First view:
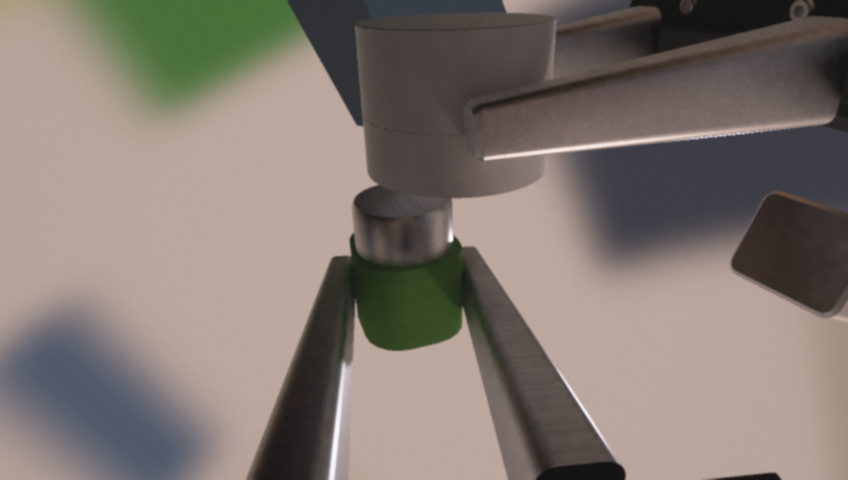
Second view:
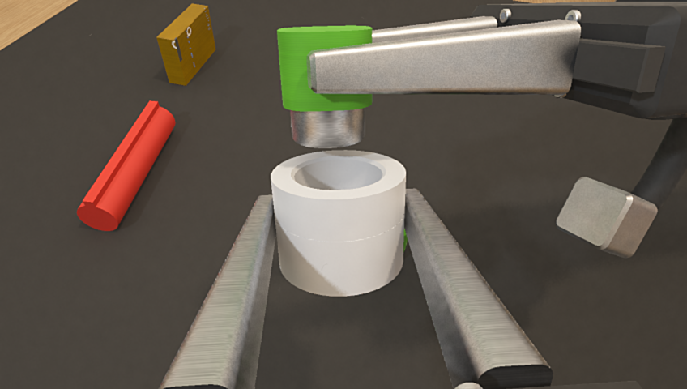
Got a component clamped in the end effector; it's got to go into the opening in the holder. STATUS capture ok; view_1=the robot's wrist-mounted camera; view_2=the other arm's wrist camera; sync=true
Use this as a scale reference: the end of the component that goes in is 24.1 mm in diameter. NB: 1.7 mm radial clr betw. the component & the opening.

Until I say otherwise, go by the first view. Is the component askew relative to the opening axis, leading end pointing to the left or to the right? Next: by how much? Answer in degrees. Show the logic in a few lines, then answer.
Leading end at (401, 197)
30 mm back along its center line: (408, 304)
If it were straight, that would be at (407, 304)
The difference has a component of 0.4 px to the right
At about 3.81 px/mm, that's 0.4 / 3.81 = 0.1 mm
Its back end leans asin(0.1 / 30) = 0° that way
Final answer: 0°
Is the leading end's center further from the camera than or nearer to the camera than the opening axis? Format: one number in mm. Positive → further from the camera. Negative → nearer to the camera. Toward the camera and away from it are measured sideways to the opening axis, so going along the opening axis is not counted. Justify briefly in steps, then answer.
The first view: leading end at (401, 197), opening at (455, 165)
The second view: leading end at (328, 137), opening at (338, 171)
Let g be the gap along the axis, d the offset away from the first view's camera, and s the offset to the right in the first view
s ≈ -13.0 mm
In the first view it looks 7.5 mm out along the axis: 0.95 g - 0.32 d - 0.02 s = 7.5
In the second view it looks -2.8 mm across the axis (right is positive): -0.94 d + 0.34 s = -2.8
Solving: g = 7.0 mm, d = -1.7 mm
Final answer: -1.7
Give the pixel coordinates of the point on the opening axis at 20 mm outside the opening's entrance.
(456, 241)
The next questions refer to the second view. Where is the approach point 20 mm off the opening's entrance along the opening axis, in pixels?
(336, 107)
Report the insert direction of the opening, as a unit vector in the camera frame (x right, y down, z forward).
[0.03, 0.92, 0.40]
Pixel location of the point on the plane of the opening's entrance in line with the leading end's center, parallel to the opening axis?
(329, 157)
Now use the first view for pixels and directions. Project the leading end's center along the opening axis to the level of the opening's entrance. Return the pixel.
(400, 169)
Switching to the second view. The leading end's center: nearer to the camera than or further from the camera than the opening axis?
further
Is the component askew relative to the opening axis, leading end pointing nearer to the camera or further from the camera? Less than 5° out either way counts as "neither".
neither
